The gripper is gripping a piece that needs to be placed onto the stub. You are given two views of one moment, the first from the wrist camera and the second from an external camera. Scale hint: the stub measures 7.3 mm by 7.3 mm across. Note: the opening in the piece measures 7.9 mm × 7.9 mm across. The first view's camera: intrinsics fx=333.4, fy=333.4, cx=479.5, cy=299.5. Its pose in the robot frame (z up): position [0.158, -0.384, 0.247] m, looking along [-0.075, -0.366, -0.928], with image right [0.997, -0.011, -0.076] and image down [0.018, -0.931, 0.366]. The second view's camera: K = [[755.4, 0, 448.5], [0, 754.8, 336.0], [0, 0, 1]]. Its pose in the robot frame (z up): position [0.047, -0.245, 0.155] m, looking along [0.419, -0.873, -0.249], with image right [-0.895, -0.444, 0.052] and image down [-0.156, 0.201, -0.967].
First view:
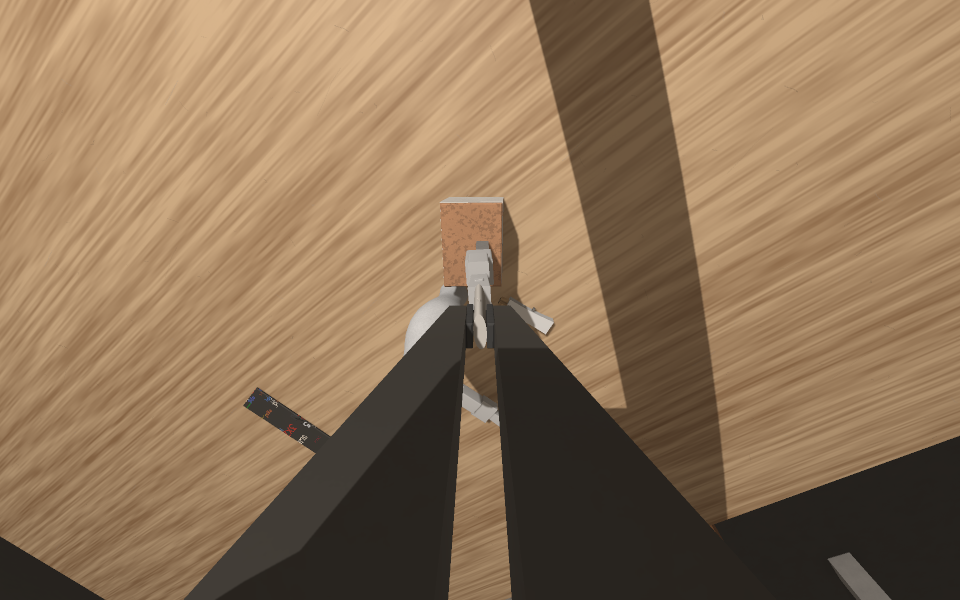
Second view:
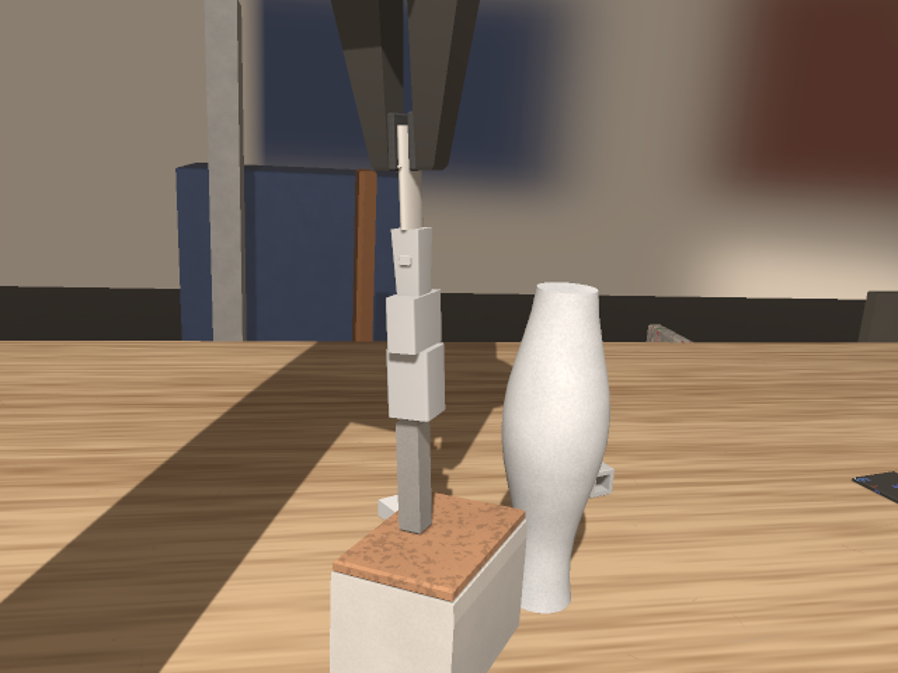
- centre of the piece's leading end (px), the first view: (479, 261)
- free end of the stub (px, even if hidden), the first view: (482, 260)
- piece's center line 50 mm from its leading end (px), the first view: (479, 295)
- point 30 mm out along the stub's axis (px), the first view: (483, 278)
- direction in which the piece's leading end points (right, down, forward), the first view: [0.00, -0.37, 0.93]
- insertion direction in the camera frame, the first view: [0.00, -0.37, 0.93]
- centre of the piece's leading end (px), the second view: (417, 413)
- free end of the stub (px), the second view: (412, 417)
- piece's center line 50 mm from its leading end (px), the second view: (412, 241)
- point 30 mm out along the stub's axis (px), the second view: (409, 317)
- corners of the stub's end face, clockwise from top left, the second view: (400, 419), (409, 414), (424, 416), (416, 421)
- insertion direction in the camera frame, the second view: [0.02, 0.98, 0.22]
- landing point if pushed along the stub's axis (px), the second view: (417, 418)
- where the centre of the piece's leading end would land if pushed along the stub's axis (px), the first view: (479, 260)
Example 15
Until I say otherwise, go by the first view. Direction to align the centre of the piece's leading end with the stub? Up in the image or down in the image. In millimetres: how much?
0 mm
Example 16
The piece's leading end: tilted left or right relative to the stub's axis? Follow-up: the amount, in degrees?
0 deg
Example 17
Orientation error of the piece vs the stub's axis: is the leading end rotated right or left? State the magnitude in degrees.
0 deg
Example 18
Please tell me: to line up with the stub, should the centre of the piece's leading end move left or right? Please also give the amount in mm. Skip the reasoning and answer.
right, 2 mm
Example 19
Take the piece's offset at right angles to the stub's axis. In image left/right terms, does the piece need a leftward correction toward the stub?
No
